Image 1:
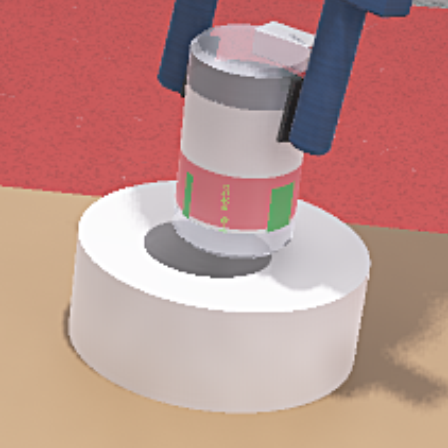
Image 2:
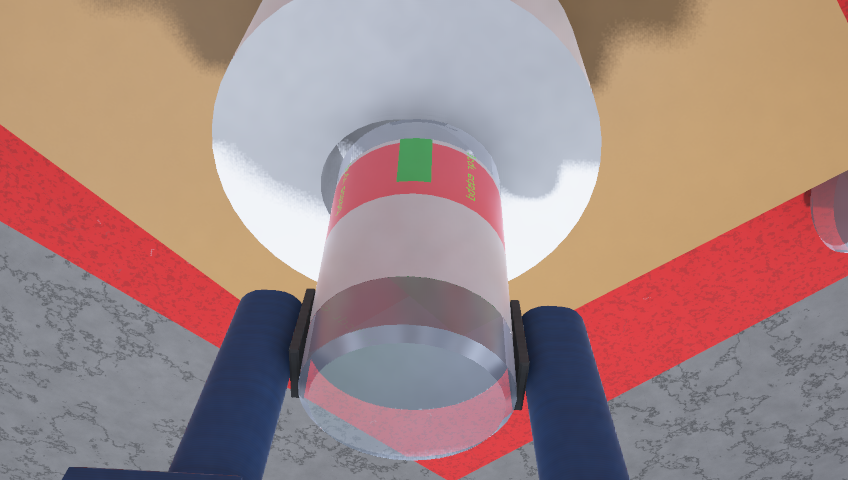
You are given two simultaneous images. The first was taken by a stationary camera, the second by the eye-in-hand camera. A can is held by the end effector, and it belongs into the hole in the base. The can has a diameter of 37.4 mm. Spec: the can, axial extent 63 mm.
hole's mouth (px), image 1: (207, 248)
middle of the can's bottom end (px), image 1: (232, 232)
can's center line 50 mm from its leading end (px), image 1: (249, 84)
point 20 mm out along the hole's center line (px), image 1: (215, 189)
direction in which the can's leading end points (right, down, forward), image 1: [-0.11, 0.88, 0.47]
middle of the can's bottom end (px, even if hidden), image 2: (418, 182)
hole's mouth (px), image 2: (402, 191)
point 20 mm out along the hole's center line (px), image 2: (398, 243)
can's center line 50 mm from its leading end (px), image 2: (409, 349)
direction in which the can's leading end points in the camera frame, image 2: [0.03, -0.67, 0.74]
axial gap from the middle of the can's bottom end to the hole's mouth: 5.1 mm
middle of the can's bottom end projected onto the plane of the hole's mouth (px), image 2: (419, 170)
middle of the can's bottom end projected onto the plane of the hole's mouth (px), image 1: (230, 247)
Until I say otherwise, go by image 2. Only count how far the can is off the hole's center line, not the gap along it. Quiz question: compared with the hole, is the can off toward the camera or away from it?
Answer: Toward it
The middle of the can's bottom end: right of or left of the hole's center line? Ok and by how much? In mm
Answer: right, 3.7 mm
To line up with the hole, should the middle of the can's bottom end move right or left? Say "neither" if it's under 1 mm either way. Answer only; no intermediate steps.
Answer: left
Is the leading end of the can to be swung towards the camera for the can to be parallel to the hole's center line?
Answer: no
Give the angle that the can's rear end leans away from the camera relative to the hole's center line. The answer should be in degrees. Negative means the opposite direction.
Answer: 2
